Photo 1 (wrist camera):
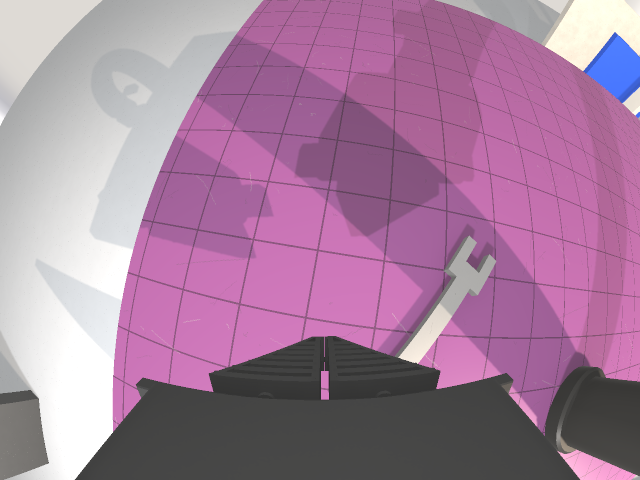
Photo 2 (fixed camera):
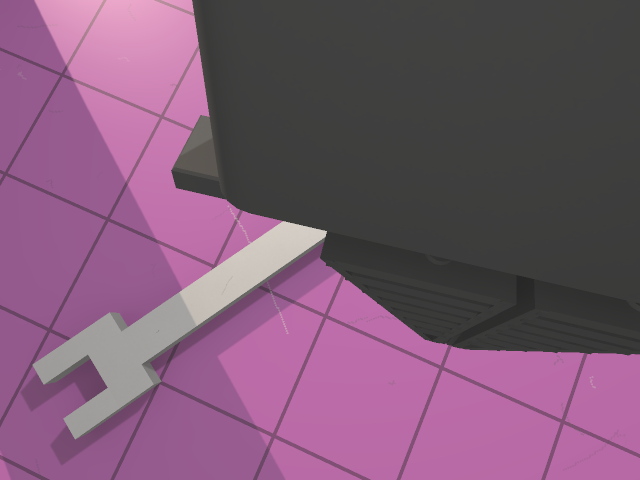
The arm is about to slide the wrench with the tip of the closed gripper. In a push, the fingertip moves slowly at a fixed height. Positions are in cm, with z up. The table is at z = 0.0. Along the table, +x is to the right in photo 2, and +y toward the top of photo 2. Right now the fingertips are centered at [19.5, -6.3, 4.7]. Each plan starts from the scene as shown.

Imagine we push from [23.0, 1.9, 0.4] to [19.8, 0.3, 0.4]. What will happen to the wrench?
It slides along with almost no turn.

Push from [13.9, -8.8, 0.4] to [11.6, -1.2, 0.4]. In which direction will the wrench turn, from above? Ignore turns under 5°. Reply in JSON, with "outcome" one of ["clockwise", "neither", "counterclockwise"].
{"outcome": "clockwise"}

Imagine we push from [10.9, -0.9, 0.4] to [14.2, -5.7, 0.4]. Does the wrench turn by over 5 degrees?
Yes

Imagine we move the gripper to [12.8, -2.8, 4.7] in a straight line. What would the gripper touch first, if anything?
Nothing

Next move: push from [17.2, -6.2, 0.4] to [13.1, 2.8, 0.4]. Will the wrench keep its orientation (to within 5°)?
No.

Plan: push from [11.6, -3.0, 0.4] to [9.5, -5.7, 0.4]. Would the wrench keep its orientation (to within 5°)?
Yes.

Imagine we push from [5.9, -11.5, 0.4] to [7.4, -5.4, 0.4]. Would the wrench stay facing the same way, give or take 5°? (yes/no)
no

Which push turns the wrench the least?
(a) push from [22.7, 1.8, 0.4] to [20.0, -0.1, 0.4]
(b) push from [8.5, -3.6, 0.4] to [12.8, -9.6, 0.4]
(a)

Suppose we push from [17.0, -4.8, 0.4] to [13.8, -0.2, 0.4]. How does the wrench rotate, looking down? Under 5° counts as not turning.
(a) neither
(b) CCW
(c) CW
b
